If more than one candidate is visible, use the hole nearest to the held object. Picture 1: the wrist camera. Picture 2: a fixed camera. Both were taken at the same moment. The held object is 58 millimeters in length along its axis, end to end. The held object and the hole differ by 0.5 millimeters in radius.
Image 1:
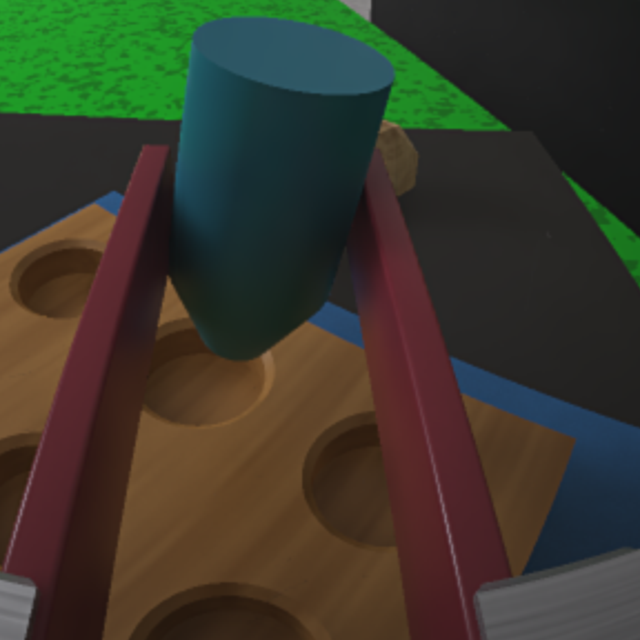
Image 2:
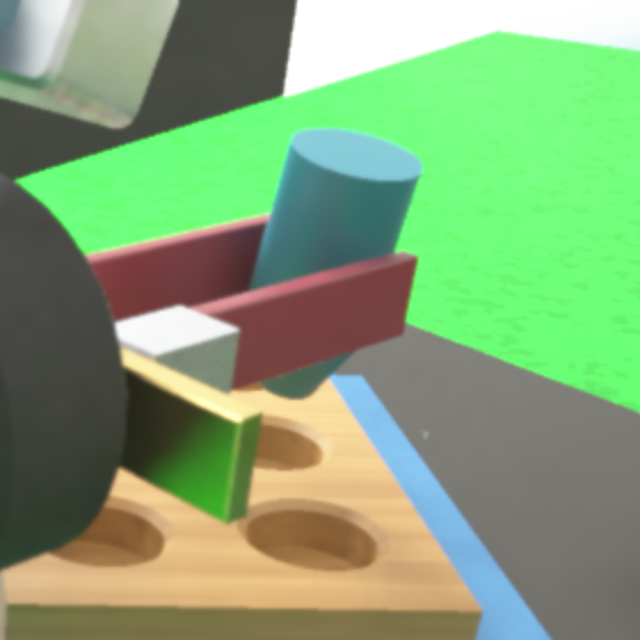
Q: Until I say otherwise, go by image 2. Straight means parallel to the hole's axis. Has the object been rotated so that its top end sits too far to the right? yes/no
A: yes
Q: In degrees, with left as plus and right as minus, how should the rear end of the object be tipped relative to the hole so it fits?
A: +7°
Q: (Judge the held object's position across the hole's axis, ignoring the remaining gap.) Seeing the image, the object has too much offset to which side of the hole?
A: The right
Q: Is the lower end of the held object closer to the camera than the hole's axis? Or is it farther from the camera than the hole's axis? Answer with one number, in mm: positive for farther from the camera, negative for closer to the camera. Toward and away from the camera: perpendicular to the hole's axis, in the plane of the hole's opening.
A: -11.5
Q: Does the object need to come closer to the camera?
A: No.
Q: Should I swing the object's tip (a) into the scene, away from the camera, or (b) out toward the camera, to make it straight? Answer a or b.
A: b
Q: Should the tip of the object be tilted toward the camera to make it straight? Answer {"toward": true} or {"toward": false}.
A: {"toward": true}
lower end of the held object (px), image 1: (236, 334)
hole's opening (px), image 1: (199, 368)
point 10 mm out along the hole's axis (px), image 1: (196, 338)
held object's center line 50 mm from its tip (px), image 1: (284, 99)
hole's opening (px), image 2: (265, 440)
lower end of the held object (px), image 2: (285, 385)
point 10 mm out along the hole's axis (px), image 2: (271, 404)
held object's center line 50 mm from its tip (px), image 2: (346, 187)
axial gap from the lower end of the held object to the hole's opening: 20.2 mm
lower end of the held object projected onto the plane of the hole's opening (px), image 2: (273, 461)
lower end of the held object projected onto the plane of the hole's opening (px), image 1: (238, 396)
